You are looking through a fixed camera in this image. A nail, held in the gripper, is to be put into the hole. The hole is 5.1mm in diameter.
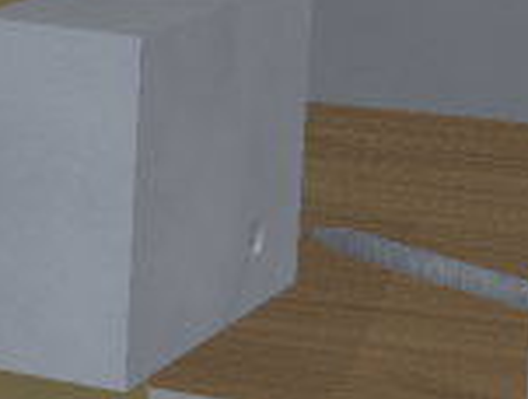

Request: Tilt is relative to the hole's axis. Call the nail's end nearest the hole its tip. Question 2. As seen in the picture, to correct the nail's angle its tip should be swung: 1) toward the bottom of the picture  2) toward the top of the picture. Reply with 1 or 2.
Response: 1
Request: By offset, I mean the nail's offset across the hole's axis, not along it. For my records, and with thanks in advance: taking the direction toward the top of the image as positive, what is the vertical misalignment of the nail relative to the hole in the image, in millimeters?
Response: +2.3 mm
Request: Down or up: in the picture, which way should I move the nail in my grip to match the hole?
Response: down
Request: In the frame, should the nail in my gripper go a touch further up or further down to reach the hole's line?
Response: down
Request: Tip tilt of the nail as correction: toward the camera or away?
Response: As correction, the tip should be tilted 20° toward the camera.
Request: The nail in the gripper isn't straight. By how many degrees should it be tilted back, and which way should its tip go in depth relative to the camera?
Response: 20°, tip toward the camera
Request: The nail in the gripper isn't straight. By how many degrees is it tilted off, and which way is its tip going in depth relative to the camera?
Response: 20°, tip away from the camera
